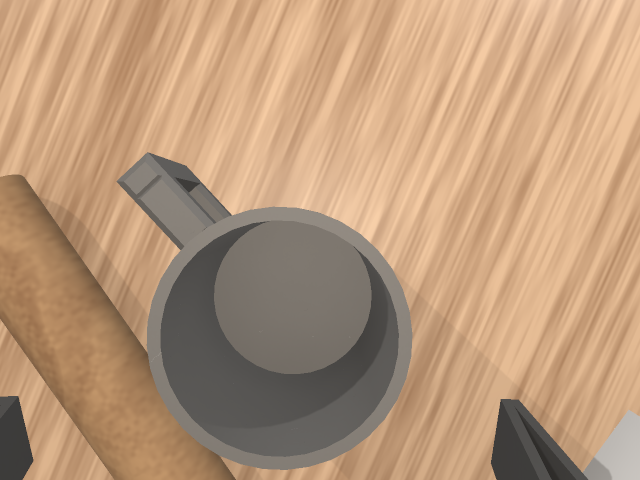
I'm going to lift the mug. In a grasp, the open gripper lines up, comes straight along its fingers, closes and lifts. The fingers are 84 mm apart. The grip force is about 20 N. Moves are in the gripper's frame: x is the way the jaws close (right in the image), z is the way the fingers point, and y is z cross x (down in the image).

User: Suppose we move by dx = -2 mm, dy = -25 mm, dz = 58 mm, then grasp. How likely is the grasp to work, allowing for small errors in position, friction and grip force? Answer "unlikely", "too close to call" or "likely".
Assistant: unlikely
